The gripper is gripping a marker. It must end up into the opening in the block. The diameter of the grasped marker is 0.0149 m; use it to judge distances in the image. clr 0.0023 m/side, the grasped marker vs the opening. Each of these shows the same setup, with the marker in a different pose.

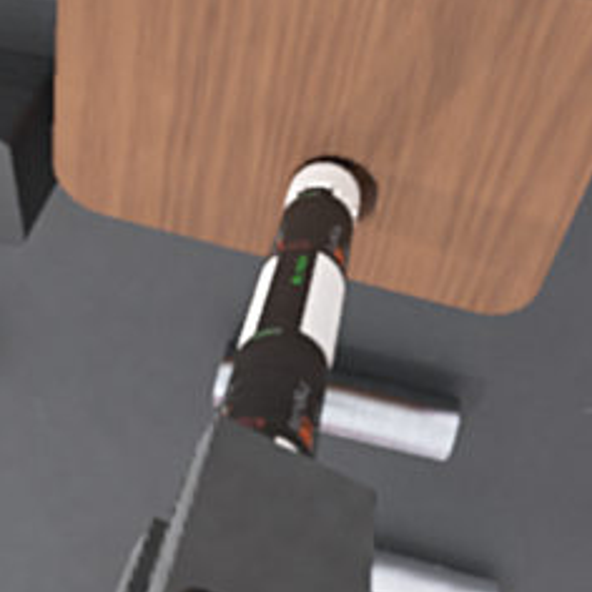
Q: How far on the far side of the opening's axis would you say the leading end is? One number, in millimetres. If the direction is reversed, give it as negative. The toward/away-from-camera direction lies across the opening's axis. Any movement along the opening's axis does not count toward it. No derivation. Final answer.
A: -3.8
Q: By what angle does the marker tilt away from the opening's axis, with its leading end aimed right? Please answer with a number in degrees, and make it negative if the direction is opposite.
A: -1
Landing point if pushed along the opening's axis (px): (329,178)
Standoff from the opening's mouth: 6.1 mm

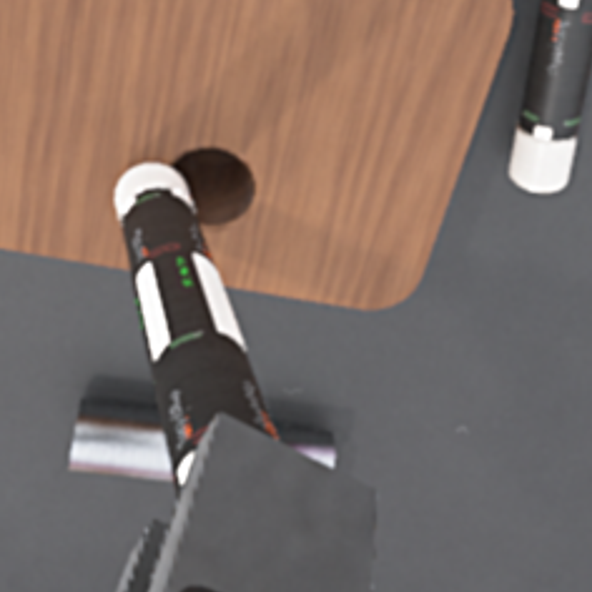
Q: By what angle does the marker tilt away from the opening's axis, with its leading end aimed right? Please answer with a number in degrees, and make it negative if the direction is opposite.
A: -8
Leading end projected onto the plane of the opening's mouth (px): (152,187)
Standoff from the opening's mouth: 3.9 mm

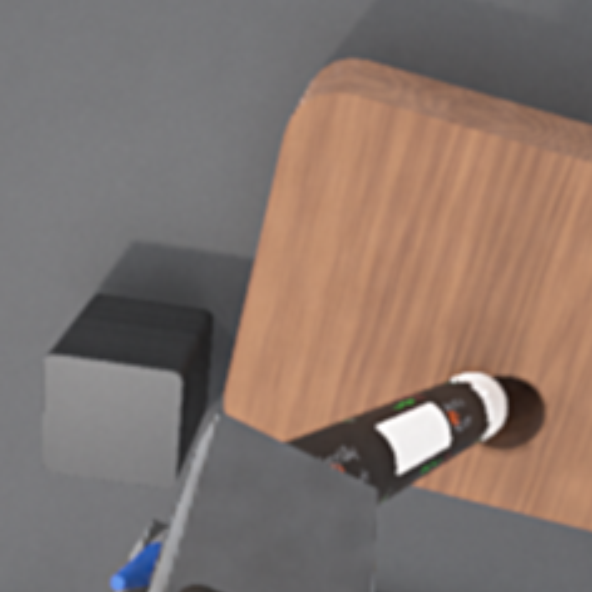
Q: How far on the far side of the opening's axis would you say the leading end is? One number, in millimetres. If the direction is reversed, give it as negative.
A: -4.5
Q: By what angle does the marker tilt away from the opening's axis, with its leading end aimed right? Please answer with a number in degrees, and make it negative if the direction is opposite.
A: 14
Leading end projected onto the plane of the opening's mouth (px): (474,399)
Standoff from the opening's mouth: 2.9 mm
